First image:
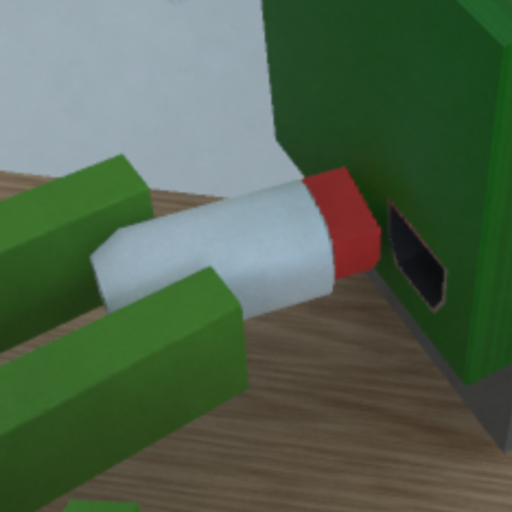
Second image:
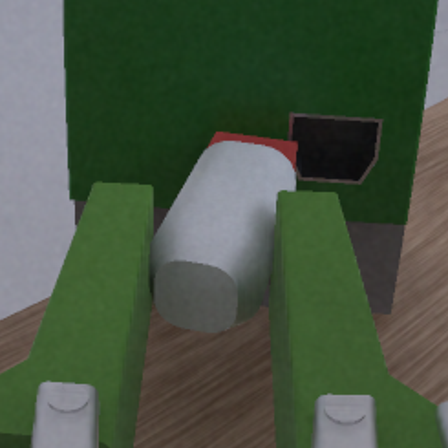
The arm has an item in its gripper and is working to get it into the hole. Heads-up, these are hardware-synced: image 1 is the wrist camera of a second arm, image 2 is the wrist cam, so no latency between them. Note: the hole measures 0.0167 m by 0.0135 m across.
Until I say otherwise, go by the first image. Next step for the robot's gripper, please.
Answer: Swing the item's tail end 8 degrees down in the image and 3 degrees towards the camera, pivoting on its tip. Move the item 10 mm down in the image and 12 mm towards the camera. Then slide it straight in.
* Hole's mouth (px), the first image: x=415, y=261
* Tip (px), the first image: x=362, y=222
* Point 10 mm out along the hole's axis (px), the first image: x=365, y=285
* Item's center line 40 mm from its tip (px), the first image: x=146, y=285
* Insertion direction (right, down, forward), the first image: [0.86, -0.43, 0.27]
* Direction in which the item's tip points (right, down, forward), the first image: [0.93, -0.30, 0.23]
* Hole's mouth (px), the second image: x=333, y=149
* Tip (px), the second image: x=255, y=165
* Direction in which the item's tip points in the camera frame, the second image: [0.21, -0.35, 0.91]
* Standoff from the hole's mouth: 2 mm
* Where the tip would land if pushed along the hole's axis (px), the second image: x=255, y=161
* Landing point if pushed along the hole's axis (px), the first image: x=370, y=219

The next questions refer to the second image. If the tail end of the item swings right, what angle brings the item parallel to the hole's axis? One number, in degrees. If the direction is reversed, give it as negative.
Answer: 8

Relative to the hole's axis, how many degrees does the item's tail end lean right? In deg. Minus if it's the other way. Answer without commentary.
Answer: -8
